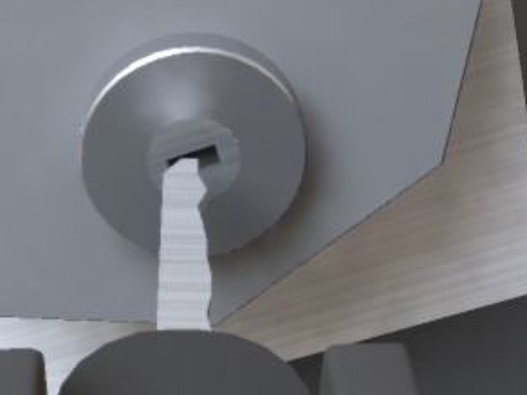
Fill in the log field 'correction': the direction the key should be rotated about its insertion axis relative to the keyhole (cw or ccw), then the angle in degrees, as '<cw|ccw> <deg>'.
ccw 19
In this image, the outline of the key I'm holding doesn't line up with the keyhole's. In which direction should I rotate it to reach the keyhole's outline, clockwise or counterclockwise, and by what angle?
Counterclockwise, 19°.
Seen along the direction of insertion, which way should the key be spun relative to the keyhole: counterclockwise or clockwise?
It should be spun counterclockwise.
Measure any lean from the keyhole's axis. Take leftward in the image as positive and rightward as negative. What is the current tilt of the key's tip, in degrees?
-4°
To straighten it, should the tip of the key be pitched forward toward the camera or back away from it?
The tip should be pitched back away from the camera.
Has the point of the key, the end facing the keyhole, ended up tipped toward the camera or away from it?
Toward the camera
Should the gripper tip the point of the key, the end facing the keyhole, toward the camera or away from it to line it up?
Away from it
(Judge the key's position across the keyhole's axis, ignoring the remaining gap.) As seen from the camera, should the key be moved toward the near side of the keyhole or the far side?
far
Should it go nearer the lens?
No
